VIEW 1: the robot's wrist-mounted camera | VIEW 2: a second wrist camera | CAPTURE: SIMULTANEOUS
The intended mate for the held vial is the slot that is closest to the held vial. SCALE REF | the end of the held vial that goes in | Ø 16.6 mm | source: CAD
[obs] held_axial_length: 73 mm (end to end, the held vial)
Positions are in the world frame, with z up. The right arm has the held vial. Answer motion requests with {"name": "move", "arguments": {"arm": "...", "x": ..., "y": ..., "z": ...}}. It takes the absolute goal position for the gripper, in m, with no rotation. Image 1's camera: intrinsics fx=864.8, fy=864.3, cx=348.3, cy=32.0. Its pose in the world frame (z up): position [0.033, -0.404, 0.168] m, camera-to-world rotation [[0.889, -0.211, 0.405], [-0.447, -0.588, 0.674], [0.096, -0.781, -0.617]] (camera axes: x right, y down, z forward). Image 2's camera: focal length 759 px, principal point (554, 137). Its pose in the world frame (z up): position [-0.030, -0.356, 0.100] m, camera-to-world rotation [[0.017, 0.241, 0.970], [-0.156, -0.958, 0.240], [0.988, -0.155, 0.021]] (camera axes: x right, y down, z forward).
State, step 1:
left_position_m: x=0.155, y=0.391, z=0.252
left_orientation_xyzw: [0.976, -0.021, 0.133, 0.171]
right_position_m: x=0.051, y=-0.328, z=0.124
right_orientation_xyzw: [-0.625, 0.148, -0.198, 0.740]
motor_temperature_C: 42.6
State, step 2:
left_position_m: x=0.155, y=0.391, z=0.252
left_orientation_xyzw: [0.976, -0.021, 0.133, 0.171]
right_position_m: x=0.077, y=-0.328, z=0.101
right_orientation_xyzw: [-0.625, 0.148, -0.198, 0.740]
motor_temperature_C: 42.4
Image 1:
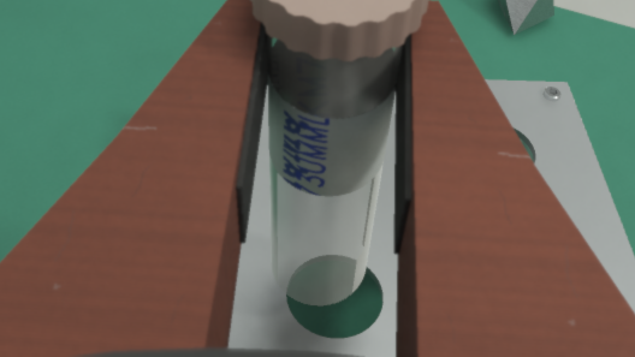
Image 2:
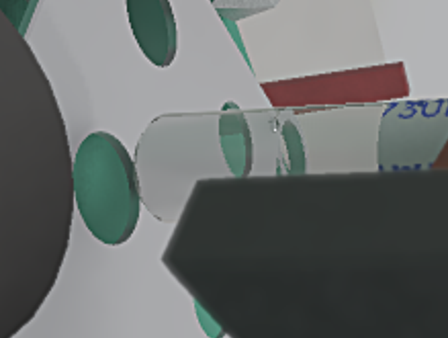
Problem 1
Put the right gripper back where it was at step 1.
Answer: {"name": "move", "arguments": {"arm": "right", "x": 0.051, "y": -0.328, "z": 0.124}}
